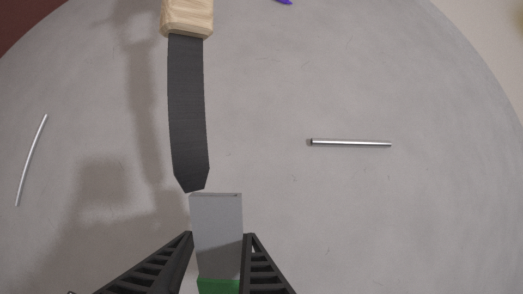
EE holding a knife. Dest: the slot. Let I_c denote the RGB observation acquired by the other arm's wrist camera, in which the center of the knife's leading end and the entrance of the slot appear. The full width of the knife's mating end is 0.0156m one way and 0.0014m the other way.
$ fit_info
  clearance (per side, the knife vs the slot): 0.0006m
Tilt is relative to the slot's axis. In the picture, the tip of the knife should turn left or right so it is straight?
left

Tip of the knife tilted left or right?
Right

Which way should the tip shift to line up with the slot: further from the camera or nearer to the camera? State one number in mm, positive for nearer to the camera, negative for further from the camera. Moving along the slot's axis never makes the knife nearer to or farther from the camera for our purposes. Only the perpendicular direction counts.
5.2

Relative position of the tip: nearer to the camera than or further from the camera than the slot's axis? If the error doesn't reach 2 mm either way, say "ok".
Further

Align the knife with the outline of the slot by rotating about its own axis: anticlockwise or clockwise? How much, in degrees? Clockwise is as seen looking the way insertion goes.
Clockwise, 44°

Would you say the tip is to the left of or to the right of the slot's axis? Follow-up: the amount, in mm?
Left, 8.0 mm

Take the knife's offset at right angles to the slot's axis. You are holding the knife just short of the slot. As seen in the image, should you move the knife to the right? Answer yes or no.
Yes

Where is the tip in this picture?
x=194, y=191

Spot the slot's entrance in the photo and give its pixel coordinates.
x=215, y=194

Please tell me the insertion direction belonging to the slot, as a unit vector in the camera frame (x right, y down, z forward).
[0.01, 1.00, 0.09]

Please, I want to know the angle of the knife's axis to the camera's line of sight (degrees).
75°

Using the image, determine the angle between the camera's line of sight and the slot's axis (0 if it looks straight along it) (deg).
72°

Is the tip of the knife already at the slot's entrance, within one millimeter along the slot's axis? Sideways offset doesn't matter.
Yes

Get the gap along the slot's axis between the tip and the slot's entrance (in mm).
0.4 mm

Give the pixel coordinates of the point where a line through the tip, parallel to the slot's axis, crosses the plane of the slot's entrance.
x=194, y=192
